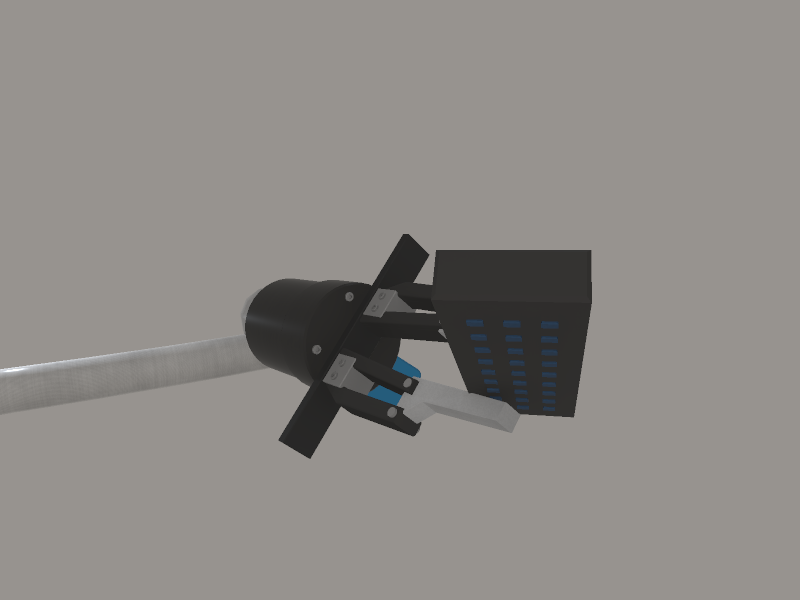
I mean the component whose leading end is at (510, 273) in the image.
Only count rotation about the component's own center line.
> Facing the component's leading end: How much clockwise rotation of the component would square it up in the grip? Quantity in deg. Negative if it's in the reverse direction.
22.9

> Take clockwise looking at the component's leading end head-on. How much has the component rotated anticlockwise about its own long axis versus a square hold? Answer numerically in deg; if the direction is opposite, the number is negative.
22.9

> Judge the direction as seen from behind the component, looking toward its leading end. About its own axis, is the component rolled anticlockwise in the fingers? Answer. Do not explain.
no

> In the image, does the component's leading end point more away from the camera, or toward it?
toward

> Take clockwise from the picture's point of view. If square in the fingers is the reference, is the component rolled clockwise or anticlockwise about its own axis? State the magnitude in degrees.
22.9 degrees anticlockwise
